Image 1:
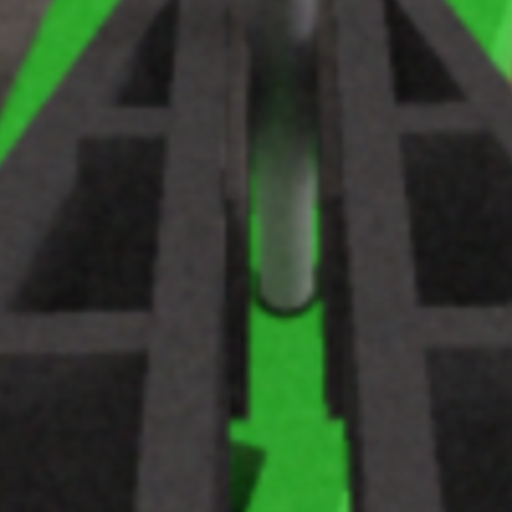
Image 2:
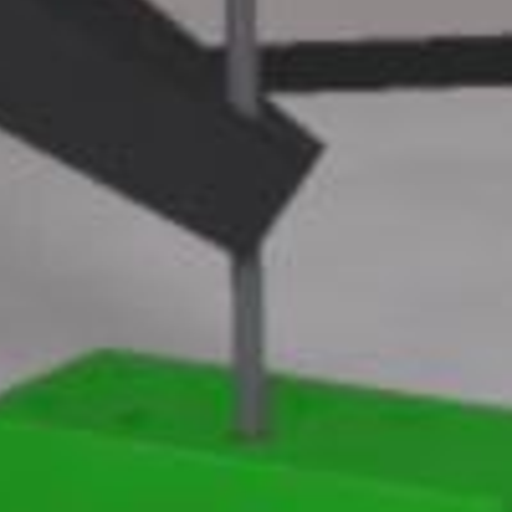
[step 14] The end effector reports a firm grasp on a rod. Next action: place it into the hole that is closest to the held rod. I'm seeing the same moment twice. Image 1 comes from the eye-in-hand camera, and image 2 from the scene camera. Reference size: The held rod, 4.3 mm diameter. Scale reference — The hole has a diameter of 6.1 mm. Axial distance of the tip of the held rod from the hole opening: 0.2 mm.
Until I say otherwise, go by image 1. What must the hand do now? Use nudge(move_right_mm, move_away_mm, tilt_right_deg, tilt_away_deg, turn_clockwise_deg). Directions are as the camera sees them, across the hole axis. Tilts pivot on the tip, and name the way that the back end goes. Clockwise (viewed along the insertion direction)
nudge(-0.1, 0.0, 0, 0, 0)
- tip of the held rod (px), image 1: (286, 284)
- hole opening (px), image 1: (286, 285)
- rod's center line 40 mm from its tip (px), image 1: (281, 64)
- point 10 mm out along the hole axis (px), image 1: (285, 239)
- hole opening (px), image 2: (250, 434)
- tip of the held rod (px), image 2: (250, 433)
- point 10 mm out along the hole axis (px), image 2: (249, 365)
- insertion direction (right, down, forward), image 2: [0.03, 0.98, 0.20]
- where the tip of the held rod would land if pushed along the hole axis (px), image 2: (250, 434)
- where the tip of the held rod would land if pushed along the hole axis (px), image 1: (286, 285)
